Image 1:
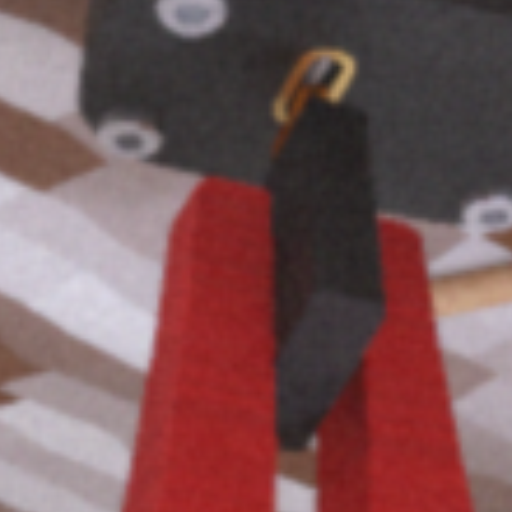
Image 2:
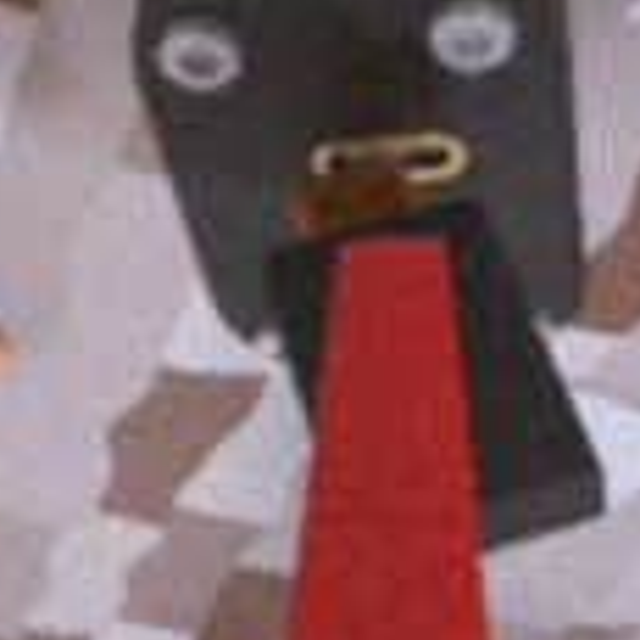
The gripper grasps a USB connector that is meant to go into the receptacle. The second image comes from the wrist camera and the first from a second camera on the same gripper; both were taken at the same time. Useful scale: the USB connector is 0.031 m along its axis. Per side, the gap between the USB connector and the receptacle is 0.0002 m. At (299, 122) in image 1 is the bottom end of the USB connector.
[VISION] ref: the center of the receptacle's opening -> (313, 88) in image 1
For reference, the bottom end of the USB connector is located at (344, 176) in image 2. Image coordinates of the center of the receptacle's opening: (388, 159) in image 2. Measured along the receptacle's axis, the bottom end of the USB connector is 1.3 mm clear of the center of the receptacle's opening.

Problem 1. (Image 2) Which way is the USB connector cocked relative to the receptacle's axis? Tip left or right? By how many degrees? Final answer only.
Left, 16.6 degrees

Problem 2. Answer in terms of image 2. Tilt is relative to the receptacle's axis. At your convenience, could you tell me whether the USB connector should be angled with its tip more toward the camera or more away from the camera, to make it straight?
Toward

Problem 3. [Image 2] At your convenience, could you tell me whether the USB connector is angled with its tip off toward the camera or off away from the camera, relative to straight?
Away

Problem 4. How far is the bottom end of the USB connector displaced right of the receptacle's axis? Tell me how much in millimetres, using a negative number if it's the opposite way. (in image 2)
-3

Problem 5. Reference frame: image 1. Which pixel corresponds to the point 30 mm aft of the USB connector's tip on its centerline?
(309, 366)

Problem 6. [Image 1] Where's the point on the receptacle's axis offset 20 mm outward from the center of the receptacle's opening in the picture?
(314, 295)

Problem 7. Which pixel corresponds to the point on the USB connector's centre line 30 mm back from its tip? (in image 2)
(478, 518)

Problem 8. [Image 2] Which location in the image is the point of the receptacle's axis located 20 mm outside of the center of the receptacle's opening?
(382, 406)

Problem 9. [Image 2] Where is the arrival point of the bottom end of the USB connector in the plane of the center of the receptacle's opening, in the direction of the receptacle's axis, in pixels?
(345, 161)

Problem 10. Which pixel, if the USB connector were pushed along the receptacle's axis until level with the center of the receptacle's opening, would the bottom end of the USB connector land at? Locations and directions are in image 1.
(299, 109)

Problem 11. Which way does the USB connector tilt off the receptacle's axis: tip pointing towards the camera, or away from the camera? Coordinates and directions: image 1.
Away

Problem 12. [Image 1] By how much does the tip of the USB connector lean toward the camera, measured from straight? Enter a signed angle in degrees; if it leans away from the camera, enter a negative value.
-18.3°

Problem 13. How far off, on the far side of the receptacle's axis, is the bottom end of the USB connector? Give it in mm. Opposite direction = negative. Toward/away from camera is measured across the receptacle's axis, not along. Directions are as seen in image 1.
3
